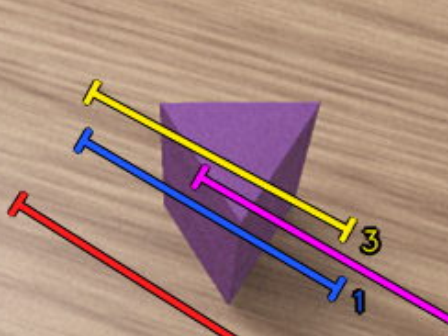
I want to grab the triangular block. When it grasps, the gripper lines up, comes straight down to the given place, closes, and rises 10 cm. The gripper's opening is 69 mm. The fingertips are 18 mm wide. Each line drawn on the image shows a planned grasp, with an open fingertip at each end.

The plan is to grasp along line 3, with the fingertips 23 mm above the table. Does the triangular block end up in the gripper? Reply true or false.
true
